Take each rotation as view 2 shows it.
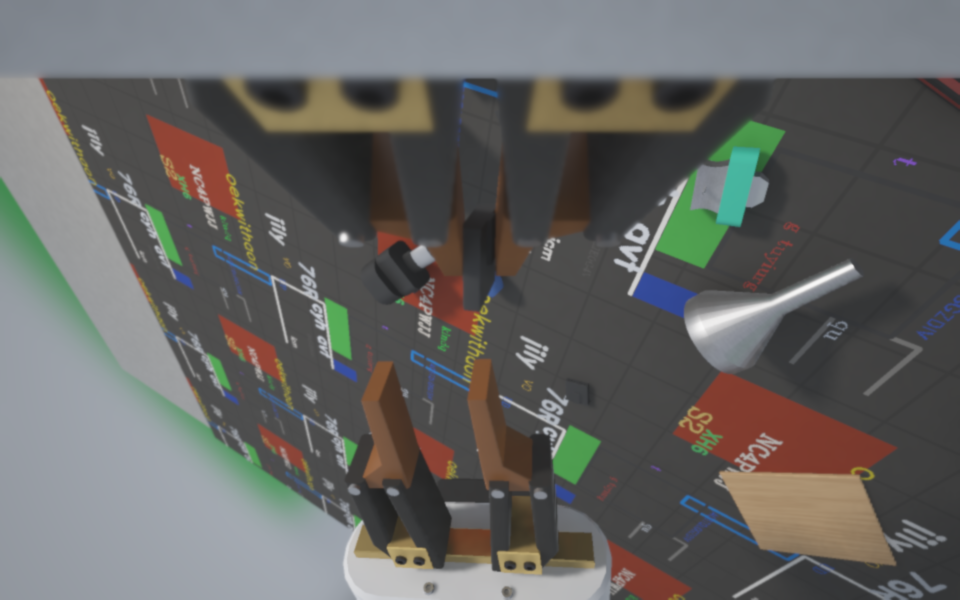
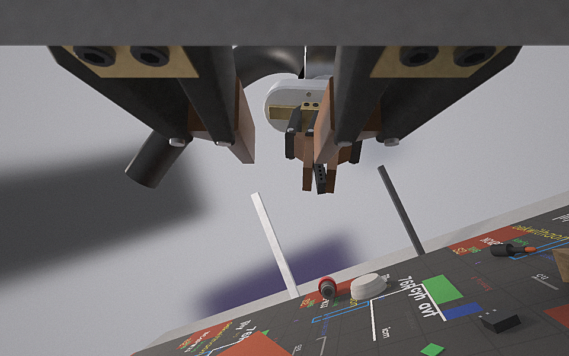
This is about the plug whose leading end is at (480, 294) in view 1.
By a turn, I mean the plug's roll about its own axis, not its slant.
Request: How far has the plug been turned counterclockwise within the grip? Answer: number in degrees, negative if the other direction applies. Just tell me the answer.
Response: 13
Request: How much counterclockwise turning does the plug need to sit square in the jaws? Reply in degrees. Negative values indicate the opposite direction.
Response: -13
